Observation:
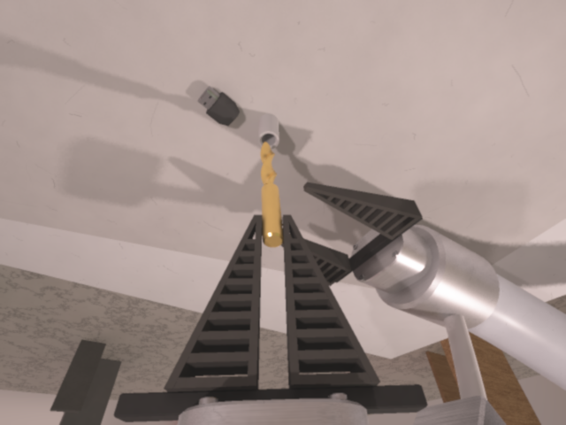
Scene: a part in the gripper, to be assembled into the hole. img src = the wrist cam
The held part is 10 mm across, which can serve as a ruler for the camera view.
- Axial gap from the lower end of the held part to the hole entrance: 10.4 mm
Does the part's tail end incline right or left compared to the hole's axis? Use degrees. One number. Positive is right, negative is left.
+2
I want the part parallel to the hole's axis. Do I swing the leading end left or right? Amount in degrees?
2° right
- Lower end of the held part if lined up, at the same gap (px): x=268, y=148
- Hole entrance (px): x=268, y=140
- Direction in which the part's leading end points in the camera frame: [-0.07, -0.64, 0.77]
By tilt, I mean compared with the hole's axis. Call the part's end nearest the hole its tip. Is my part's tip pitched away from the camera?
Yes.
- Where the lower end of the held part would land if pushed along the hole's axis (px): x=267, y=139
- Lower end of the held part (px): x=267, y=148
